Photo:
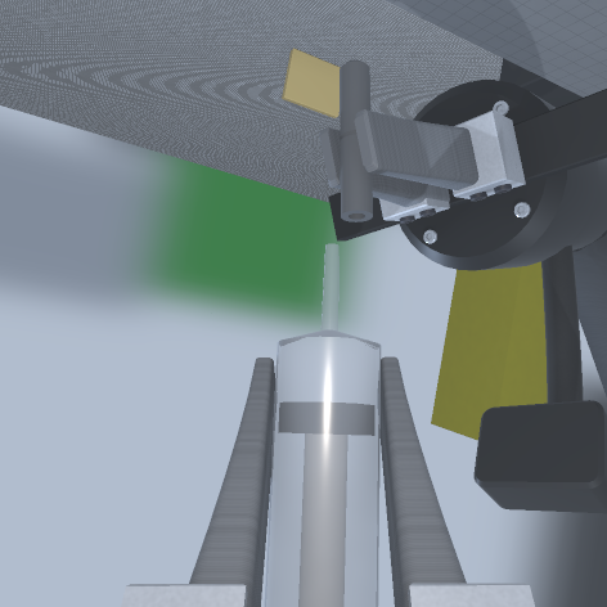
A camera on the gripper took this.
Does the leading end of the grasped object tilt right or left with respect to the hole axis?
Right
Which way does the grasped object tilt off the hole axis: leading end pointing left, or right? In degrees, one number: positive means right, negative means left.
2.0
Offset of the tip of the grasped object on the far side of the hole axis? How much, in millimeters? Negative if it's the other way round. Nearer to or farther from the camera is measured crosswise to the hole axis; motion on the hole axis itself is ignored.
-14.6
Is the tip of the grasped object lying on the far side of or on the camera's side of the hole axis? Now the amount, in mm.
Camera's side, 14.6 mm
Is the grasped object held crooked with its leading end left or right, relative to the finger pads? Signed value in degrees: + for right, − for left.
2.0
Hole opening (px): (356, 216)
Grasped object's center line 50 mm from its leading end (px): (325, 481)
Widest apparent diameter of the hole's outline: 17 px
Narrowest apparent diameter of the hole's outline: 6 px
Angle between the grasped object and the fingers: 35.3°
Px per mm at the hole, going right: 4.0
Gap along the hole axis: 12.5 mm
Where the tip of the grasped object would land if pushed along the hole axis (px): (331, 192)
